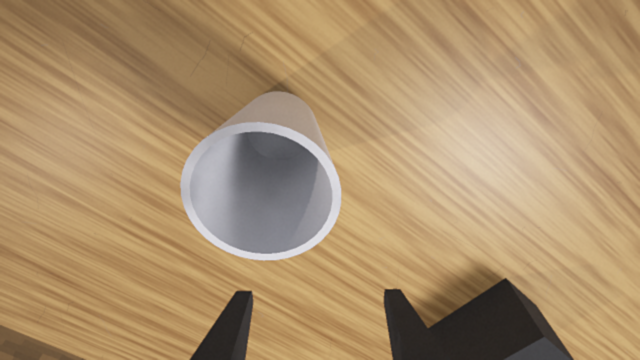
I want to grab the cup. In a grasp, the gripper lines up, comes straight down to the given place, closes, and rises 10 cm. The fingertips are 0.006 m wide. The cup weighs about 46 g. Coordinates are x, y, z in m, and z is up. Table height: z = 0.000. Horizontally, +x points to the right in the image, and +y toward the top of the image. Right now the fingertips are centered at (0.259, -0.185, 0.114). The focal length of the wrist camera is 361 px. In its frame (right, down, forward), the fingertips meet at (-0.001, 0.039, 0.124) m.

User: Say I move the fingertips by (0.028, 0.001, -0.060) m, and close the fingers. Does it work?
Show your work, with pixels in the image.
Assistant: Open fingertips: (328, 201) and (419, 200)
Their height above the table: 0.054 m
Way in: a finger hits the cup at (322, 238).
Answer: No.

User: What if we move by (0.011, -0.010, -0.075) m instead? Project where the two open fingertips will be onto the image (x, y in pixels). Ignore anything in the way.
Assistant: (296, 205) and (380, 204)

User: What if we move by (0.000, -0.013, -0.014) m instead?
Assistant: (261, 292) and (375, 291)

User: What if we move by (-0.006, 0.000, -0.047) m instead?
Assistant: (255, 217) and (353, 216)

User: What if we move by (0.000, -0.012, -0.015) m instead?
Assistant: (261, 289) and (374, 288)
